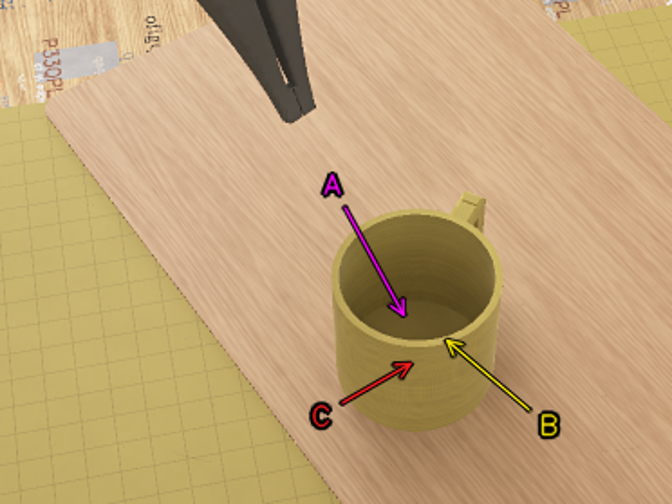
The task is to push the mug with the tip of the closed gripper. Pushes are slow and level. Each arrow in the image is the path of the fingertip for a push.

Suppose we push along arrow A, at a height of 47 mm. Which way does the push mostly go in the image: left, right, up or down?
down

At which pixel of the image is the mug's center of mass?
[420, 320]

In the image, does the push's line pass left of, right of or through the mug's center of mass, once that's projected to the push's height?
Left of it

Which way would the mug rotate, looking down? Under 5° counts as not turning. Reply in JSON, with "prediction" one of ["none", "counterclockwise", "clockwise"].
{"prediction": "counterclockwise"}
